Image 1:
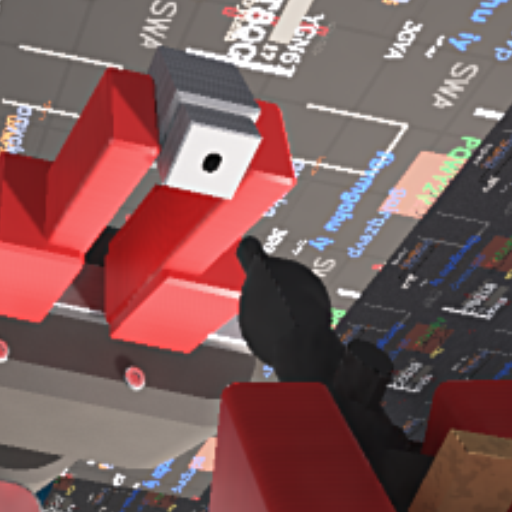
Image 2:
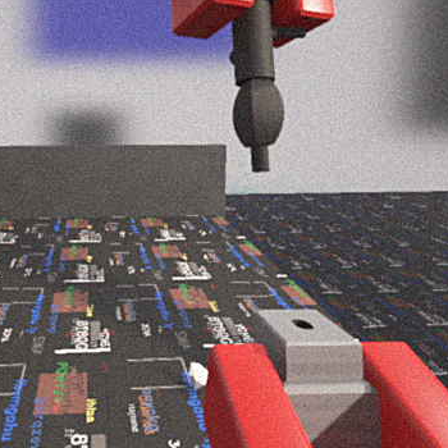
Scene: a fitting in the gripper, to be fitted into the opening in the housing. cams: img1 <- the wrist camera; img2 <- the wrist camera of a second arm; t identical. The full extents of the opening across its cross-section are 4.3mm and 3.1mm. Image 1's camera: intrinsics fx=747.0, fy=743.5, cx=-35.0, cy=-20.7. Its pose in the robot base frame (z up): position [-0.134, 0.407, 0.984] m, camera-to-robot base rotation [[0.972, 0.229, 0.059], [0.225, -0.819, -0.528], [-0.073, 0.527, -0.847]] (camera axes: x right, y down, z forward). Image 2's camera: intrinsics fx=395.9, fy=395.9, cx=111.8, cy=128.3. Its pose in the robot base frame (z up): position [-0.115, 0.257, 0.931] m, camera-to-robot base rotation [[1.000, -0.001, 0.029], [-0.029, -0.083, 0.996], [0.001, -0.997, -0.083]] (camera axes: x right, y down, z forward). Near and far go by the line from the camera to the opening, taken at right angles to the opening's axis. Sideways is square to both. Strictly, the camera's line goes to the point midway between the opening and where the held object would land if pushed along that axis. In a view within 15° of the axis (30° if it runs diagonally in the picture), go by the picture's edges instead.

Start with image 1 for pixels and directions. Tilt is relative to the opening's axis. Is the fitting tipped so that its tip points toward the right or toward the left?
Its tip points toward the left.
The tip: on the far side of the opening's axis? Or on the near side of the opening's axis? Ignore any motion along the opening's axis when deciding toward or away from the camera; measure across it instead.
Near side
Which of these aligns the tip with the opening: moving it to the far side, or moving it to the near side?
Far side
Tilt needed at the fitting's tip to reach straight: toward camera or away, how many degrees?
Toward, 5°
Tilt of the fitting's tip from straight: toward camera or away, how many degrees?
Away, 5°
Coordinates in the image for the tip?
(247, 248)
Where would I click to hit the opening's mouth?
(211, 162)
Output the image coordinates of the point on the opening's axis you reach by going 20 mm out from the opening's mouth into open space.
(247, 249)
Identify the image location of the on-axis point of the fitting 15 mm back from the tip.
(293, 331)
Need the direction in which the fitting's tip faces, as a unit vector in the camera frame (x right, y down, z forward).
[0.01, -0.30, 0.95]
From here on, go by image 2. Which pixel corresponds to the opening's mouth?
(302, 324)
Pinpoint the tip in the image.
(260, 171)
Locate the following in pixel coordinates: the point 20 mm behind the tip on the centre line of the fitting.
(254, 74)
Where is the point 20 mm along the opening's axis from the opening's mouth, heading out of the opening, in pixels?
(299, 211)
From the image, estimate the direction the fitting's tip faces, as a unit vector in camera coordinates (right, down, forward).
[0.00, 0.98, -0.18]
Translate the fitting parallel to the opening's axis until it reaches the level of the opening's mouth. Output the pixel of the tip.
(263, 311)
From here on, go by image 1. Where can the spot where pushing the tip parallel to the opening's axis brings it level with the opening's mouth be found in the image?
(198, 129)
